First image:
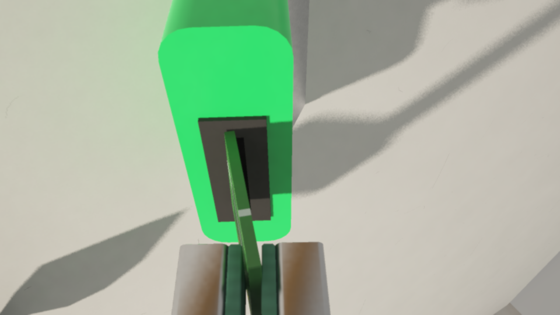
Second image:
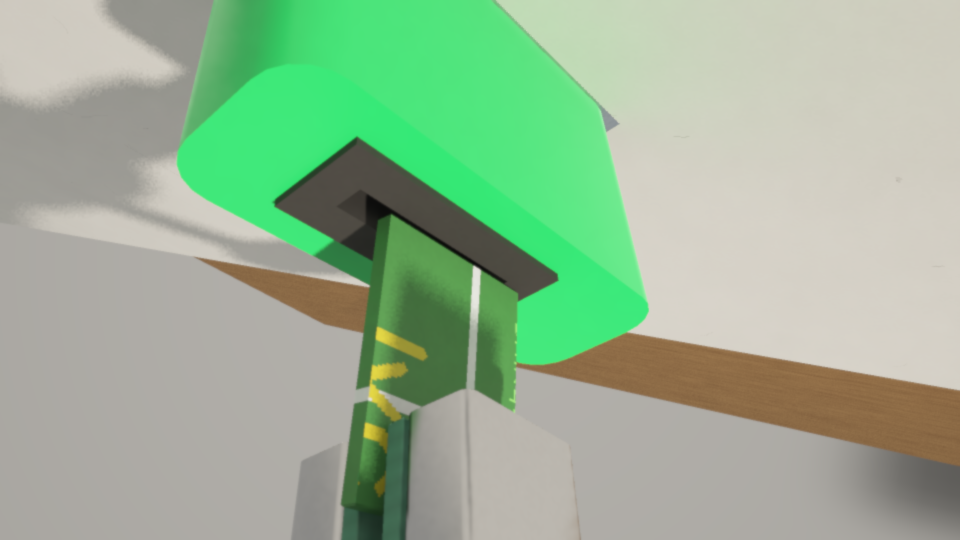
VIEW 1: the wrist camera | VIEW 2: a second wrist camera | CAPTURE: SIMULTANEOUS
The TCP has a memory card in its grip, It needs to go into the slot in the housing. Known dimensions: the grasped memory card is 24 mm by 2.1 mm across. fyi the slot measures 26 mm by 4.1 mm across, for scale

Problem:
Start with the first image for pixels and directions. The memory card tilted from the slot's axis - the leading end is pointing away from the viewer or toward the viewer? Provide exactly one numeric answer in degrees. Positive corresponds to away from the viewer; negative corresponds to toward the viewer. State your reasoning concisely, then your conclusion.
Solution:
If it were straight, the memory card would be seen about 49° from end-on
It's seen about 47° from end-on
Its back end leans 49 - 47 = 2° toward the viewer, so its leading end points away from the viewer
Final answer: 2
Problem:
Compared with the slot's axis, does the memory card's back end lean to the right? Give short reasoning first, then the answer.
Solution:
Leading end at [232, 170]
30 mm back along its center line: [255, 292]
If it were straight, that would be at [226, 297]
The difference has a component of 28.6 px to the right
At about 5.64 px/mm, that's 28.6 / 5.64 = 5.1 mm
Its back end leans asin(5.1 / 30) = 10° that way, so its leading end points to the left
Final answer: yes
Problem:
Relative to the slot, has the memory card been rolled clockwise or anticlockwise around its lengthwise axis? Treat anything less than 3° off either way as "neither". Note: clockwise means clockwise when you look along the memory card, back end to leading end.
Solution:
neither
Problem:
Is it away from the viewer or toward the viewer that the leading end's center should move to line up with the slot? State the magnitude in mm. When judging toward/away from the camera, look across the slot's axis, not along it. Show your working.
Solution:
The first image: leading end at [232, 170], slot at [239, 177]
The second image: leading end at [453, 258], slot at [428, 247]
Let g be the gap along the axis, d the offset away from the first image's camera, and s the offset to the right in the first image
s ≈ -1.5 mm
In the first image it looks -1.6 mm out along the axis: 0.77 g + 0.64 d + 0.01 s = -1.6
In the second image it looks 1.5 mm out along the axis: 0.79 g - 0.49 d + 0.36 s = 1.5
Solving: g = 0.6 mm, d = -3.2 mm
Final answer: away, 3.2 mm
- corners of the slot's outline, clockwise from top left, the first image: [224, 138], [243, 137], [251, 210], [235, 210]
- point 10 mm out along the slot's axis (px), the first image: [237, 212]
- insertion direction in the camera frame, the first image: [-0.03, -0.73, 0.69]
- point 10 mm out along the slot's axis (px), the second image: [431, 315]
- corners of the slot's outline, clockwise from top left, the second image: [336, 206], [360, 189], [507, 281], [484, 294]
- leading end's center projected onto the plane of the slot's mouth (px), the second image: [453, 254]
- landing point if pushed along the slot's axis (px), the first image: [233, 168]
